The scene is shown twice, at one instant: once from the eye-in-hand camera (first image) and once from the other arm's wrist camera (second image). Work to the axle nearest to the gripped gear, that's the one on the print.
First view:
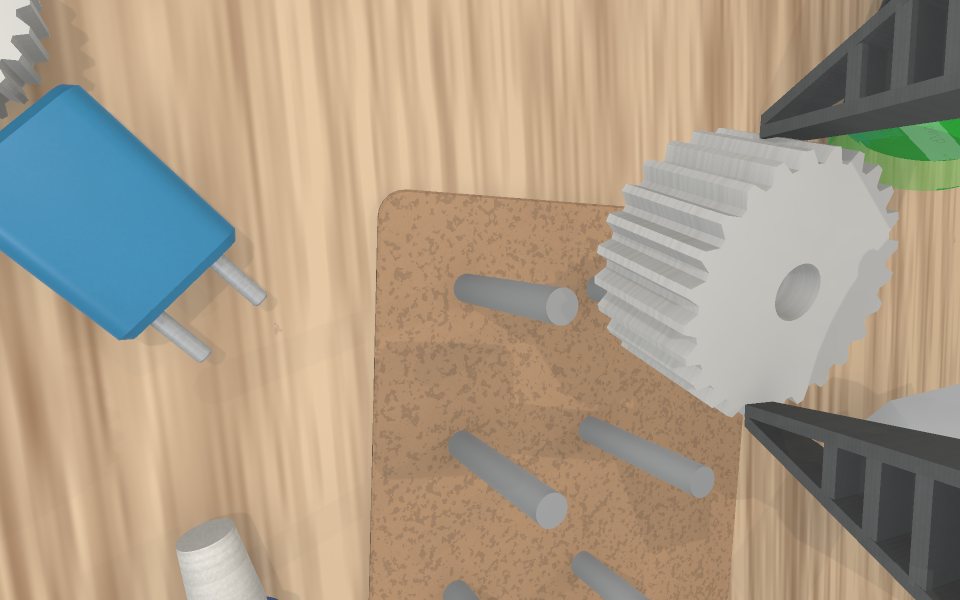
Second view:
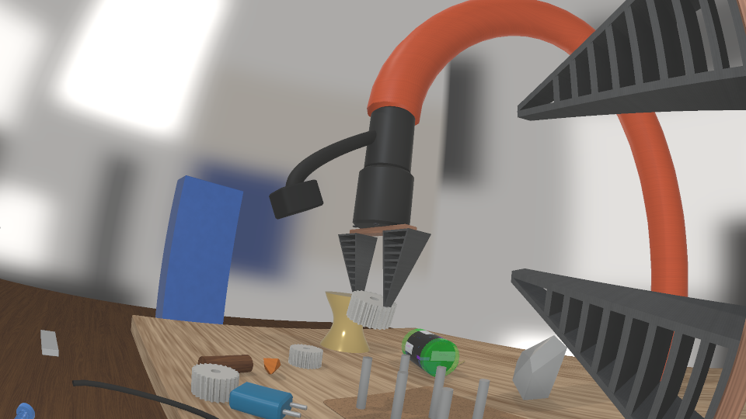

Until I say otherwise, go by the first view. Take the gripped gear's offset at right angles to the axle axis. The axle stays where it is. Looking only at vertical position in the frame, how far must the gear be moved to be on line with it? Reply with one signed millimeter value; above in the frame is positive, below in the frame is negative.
-14 mm

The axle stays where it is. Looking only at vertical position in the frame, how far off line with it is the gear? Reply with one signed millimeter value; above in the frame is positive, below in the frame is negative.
+14 mm

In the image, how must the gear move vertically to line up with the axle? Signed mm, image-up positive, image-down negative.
-14 mm

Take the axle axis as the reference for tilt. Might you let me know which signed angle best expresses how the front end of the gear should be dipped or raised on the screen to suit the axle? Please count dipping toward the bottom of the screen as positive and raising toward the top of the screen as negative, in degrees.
+15°

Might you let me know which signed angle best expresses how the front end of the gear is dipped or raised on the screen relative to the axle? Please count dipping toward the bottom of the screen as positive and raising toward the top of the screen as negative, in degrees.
-15°

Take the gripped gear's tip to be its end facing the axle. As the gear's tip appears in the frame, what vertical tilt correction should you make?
Tip tilted down

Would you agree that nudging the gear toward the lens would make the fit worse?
No

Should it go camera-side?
Yes.
